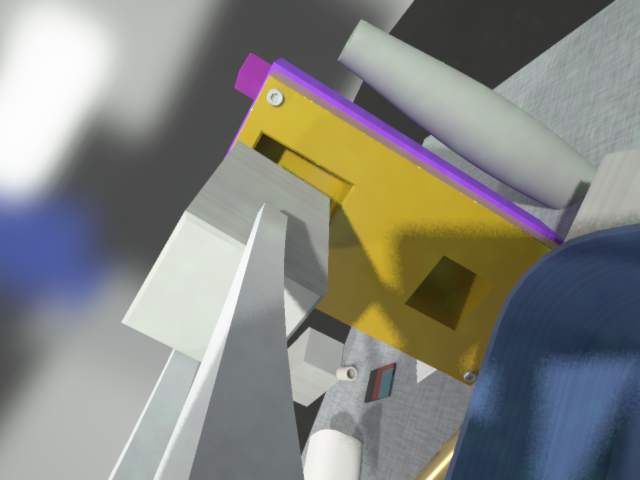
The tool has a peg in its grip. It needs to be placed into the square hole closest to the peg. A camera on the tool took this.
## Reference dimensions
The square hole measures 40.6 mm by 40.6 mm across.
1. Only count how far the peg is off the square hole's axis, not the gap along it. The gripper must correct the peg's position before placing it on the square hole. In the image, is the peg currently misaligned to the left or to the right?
To the left

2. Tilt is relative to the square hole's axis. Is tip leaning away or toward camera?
toward

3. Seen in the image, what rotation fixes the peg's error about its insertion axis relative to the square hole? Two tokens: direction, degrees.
anticlockwise 3

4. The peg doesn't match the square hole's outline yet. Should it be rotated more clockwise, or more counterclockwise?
It should be rotated more counterclockwise.
